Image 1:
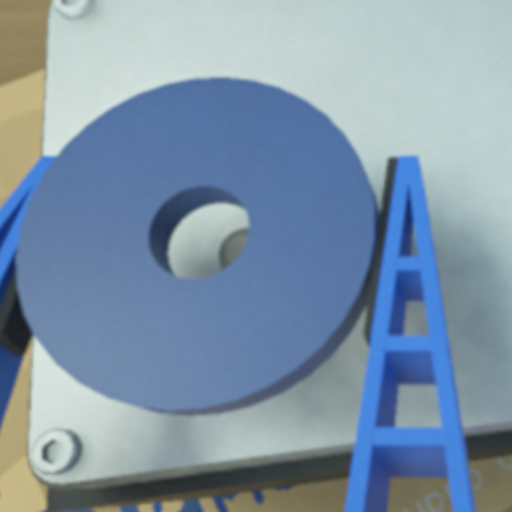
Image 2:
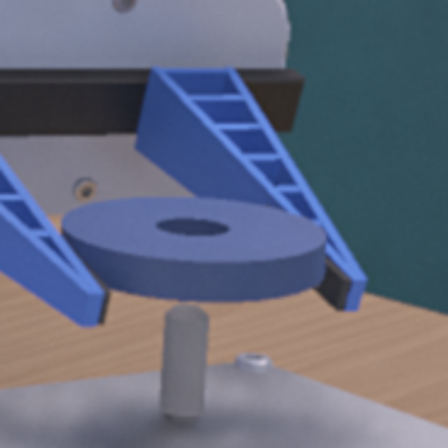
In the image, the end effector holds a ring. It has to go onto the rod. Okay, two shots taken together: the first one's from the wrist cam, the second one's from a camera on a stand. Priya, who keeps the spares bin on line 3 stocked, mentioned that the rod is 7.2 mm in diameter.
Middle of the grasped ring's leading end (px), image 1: (216, 247)
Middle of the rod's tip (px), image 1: (240, 250)
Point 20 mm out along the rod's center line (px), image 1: (179, 208)
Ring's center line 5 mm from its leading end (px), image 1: (203, 235)
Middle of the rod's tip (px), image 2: (187, 306)
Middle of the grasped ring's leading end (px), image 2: (190, 266)
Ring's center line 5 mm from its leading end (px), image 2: (192, 236)
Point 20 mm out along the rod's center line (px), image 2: (195, 184)
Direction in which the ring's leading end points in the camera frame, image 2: [-0.02, 0.98, 0.19]
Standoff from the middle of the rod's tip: 6.4 mm
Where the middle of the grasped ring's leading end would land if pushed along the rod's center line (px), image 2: (188, 304)
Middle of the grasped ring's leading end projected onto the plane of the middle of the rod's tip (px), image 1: (233, 258)

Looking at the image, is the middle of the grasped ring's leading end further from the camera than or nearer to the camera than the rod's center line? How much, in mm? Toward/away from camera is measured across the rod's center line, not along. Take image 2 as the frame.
Further, 1.4 mm

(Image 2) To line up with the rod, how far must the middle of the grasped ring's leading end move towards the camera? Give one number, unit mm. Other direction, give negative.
+1.4

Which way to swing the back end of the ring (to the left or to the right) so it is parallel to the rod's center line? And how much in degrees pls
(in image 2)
Right, 1 degree

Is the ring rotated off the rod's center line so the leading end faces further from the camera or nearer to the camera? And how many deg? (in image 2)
Further, 4 degrees

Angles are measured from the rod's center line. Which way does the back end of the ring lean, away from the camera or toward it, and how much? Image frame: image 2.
Toward the camera, 4 degrees.

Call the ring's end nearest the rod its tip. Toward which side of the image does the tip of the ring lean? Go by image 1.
Left
